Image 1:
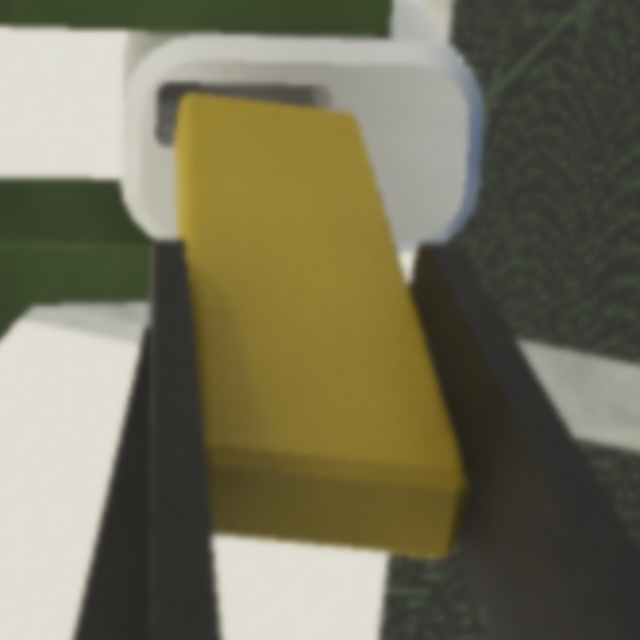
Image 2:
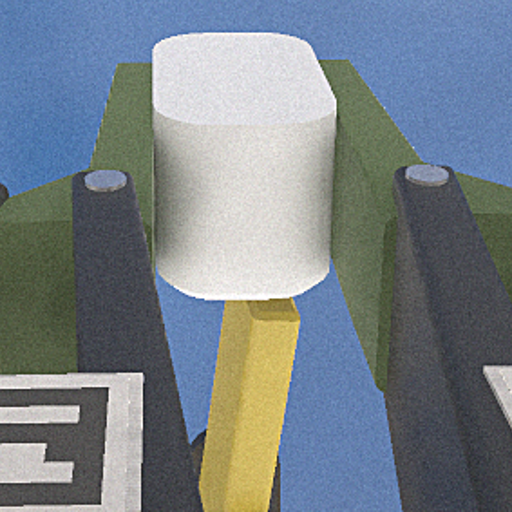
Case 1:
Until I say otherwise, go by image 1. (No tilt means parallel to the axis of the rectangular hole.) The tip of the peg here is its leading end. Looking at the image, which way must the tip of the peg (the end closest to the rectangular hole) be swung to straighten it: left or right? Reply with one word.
left
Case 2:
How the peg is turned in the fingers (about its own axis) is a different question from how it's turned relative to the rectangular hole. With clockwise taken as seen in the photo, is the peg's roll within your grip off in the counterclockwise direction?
No
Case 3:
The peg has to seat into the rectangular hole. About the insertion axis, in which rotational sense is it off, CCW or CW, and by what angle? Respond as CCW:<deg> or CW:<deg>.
CW:5.8
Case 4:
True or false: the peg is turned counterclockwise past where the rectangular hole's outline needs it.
False
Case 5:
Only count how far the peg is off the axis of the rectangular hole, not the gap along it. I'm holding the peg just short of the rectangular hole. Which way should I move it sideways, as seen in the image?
Left.
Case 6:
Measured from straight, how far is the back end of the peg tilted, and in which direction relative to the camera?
6.5°, away from the camera
